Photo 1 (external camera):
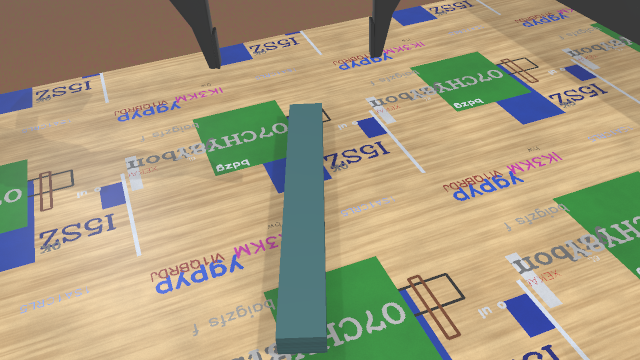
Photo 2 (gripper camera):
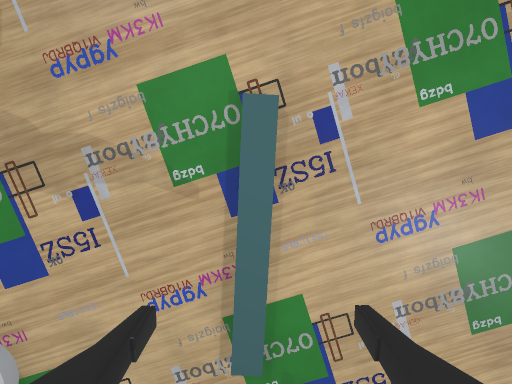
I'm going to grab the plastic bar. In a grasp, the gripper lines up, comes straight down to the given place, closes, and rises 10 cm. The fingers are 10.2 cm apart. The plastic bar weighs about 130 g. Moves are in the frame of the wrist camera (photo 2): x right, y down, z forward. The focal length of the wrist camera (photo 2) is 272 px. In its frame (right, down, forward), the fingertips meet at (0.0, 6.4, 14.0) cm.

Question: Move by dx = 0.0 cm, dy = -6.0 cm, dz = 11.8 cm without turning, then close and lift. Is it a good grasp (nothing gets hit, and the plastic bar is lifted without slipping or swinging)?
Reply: Yes.

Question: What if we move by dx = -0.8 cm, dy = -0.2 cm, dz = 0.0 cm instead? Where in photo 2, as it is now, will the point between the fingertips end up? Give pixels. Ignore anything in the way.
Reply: (240, 311)

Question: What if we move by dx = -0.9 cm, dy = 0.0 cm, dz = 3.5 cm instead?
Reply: (241, 290)
